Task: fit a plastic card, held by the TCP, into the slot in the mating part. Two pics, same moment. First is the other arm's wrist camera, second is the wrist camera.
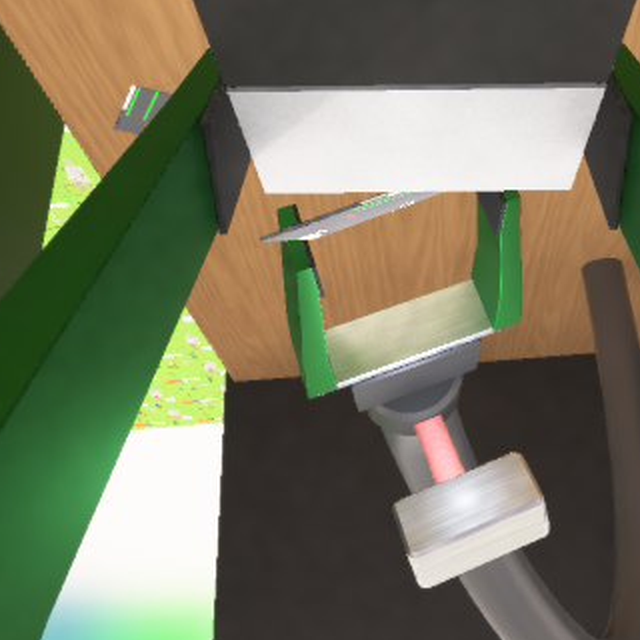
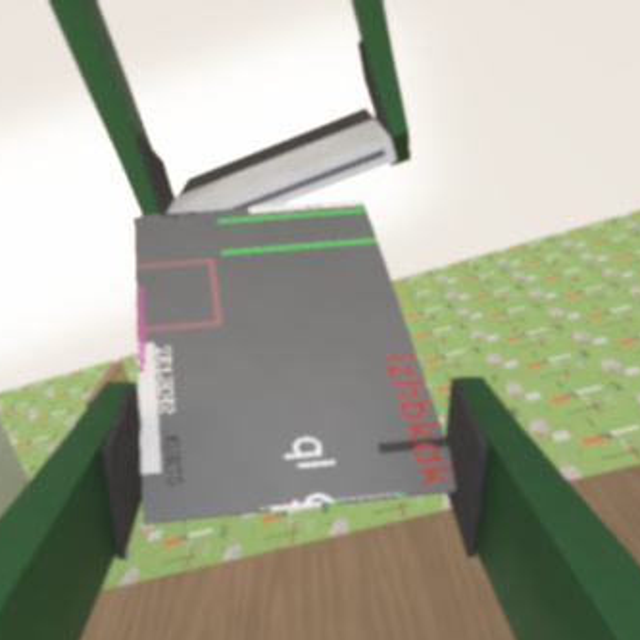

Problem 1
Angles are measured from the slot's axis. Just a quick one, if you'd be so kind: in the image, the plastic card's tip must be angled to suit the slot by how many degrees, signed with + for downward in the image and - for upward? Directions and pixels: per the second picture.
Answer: +22°
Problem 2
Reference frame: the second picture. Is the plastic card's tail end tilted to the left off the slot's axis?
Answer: no
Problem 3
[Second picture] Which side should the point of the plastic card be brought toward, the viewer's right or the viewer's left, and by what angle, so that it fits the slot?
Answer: The viewer's right, 8°
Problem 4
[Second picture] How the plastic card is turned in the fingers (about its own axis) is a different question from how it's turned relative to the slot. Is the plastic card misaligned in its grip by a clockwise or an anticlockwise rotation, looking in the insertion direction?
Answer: Clockwise
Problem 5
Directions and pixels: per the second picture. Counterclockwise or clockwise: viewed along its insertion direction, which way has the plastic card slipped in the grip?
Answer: It has slipped clockwise in the grip.
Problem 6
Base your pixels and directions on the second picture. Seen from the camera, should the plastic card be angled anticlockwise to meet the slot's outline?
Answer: Yes
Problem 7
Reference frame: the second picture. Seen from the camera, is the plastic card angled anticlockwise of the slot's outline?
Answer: No
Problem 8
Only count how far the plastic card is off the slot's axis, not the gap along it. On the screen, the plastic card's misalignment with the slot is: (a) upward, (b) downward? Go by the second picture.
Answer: (b) downward
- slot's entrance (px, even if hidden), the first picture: [417, 178]
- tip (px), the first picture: [388, 193]
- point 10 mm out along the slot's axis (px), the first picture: [418, 200]
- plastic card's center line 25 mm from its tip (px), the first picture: [392, 198]
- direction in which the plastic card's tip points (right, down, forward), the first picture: [0.00, -0.10, -1.00]
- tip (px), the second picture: [249, 208]
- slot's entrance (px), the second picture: [274, 195]
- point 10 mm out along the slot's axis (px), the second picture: [273, 203]
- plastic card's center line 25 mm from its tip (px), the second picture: [262, 276]
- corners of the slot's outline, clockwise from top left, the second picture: [171, 231], [380, 150], [382, 156], [174, 237]
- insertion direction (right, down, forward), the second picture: [0.02, -0.50, 0.86]
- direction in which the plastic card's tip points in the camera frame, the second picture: [-0.12, -0.78, 0.61]
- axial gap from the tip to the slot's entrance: 6.0 mm
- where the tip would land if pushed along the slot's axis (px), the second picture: [250, 203]
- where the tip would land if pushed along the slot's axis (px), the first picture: [386, 179]
